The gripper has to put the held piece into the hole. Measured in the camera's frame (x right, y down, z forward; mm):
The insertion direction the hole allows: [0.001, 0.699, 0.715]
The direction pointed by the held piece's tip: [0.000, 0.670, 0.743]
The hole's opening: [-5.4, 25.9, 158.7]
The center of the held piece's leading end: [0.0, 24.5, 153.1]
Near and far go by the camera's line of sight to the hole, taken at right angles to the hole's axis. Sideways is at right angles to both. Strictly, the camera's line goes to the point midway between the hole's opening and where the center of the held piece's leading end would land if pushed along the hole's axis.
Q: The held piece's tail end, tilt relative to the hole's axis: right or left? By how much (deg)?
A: 0.0°
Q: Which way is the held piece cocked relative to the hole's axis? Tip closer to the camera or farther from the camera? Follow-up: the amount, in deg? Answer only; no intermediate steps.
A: farther, 2.3°
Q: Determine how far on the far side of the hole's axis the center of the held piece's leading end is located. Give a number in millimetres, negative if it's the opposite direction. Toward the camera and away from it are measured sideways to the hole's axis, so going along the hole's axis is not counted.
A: -3
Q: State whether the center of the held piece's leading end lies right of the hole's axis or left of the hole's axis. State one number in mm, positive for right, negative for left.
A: +5
